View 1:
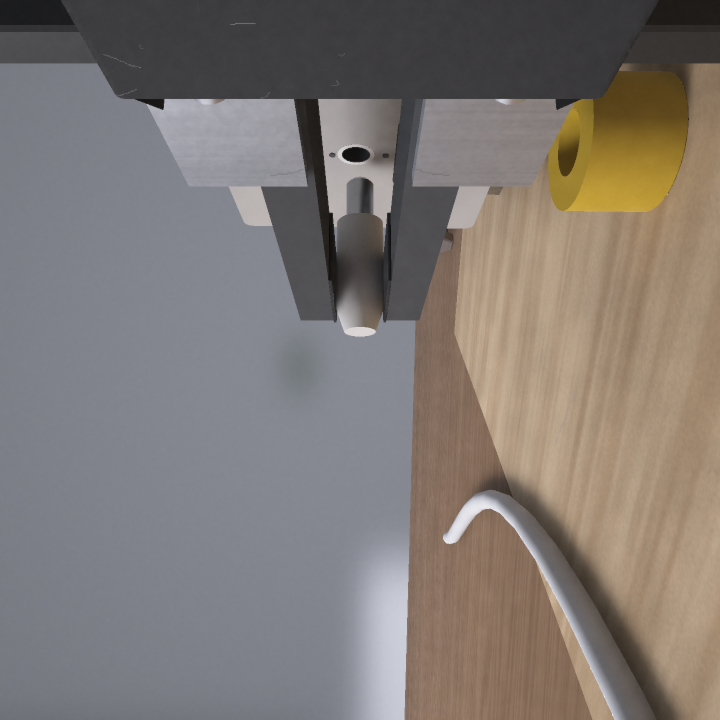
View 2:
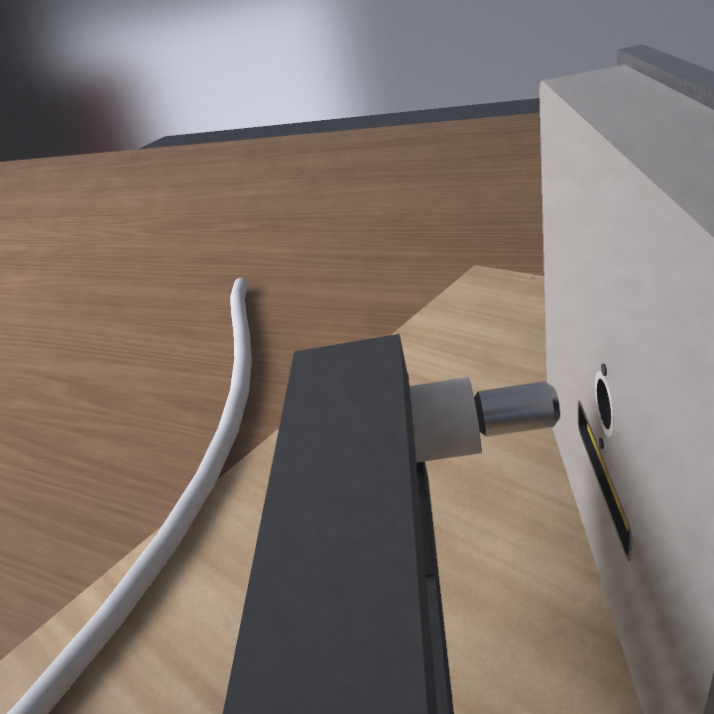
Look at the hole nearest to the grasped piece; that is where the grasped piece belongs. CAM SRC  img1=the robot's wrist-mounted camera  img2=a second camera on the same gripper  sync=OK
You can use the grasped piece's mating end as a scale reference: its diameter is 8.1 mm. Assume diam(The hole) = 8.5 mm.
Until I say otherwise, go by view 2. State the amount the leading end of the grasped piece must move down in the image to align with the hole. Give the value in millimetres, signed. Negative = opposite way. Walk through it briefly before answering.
Leading end at (556, 402), hole at (603, 403)
Gap along the axis ≈ 7.1 mm
Pushed straight in, it lands at (598, 398)
Its miss has a component of 6.2 px up in the image
Scale that way ≈ 5.96 px/mm
Offset = 6.2 / 5.96 = 1.0 mm
=> 1.0
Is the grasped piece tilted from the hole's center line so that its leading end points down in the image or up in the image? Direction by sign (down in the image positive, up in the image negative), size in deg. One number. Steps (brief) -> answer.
Leading end at (556, 402)
20 mm back along its center line: (441, 419)
If it were straight, that would be at (440, 415)
The difference has a component of 4.1 px down in the image
At about 5.64 px/mm, that's 4.1 / 5.64 = 0.7 mm
Its back end leans asin(0.7 / 20) = 2° that way, so its leading end points up in the image
=> -2
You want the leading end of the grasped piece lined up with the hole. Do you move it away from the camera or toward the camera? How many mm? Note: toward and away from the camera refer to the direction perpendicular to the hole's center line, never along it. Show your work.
View 2: leading end at (556, 402), hole at (603, 403)
View 1: leading end at (360, 181), hole at (356, 154)
Let g be the gap along the axis, d the offset away from view 2's camera, and s the offset downward in view 2
s ≈ -1.0 mm
In view 2 it looks 7.6 mm out along the axis: 0.98 g + 0.22 d = 7.6
In view 1 it looks 1.3 mm across the axis (right is positive): 0.66 d + 0.76 s = 1.3
Solving: g = 7.1 mm, d = 3.1 mm
=> 3.1 mm toward
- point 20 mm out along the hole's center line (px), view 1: (354, 216)
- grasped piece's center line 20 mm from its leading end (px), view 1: (360, 242)
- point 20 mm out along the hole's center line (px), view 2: (482, 417)
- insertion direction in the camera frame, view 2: [0.98, -0.13, -0.16]
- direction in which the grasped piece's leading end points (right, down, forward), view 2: [0.98, -0.16, -0.13]
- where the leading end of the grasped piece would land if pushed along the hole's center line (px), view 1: (360, 160)
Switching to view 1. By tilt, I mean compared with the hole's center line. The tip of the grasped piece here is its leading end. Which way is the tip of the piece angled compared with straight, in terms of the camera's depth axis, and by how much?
Away from the camera, 2°
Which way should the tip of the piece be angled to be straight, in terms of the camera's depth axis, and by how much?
Toward the camera, 2°
